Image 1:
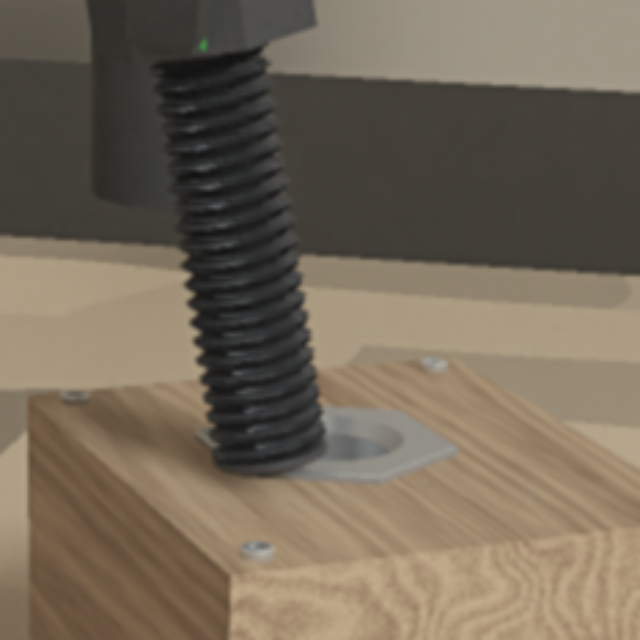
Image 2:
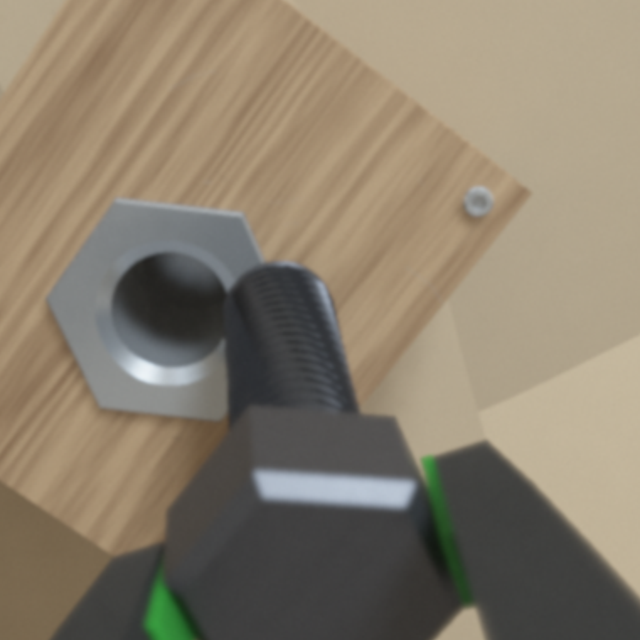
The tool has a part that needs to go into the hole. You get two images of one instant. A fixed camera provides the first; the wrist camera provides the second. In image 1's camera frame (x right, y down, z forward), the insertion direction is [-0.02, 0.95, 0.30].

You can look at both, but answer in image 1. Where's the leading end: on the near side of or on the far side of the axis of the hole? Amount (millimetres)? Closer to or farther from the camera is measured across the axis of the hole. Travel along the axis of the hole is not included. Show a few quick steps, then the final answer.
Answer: Image 1: leading end at (271, 458), hole at (325, 437)
Image 2: leading end at (278, 310), hole at (169, 314)
Let g be the gap along the axis, d the offset away from image 1's camera, and s the offset to the right in image 1
s ≈ -7.3 mm
In image 1 it looks -2.8 mm out along the axis: 0.96 g + 0.29 d = -2.8
In image 2 it looks -6.6 mm out along the axis: 0.26 g + 0.78 d - 0.56 s = -6.6
Solving: g = 1.4 mm, d = -14.2 mm
=> near side, 14.2 mm
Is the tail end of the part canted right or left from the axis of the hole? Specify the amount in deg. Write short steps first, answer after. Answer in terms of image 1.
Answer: Leading end at (271, 458)
50 mm back along its center line: (212, 85)
If it were straight, that would be at (278, 82)
The difference has a component of 65.9 px left
At about 7.9 px/mm, that's 65.9 / 7.9 = 8.3 mm
Its tail end leans asin(8.3 / 50) = 10° that way, so its leading end points right
=> left, 10 degrees
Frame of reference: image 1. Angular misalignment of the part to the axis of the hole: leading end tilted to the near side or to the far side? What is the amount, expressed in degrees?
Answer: near side, 1 degree
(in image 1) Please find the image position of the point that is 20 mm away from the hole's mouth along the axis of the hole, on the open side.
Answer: (329, 296)
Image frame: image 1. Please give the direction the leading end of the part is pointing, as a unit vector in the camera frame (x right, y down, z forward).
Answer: [0.14, 0.95, 0.28]
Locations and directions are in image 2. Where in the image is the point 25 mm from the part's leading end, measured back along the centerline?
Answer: (289, 387)
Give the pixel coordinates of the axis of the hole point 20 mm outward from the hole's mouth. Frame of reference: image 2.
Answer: (153, 351)
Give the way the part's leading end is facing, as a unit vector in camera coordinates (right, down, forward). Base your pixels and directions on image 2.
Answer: [-0.05, -0.43, 0.90]
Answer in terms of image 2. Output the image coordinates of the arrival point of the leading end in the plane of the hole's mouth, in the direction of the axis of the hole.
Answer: (278, 307)
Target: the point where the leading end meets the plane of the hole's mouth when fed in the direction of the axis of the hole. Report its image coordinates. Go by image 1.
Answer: (271, 467)
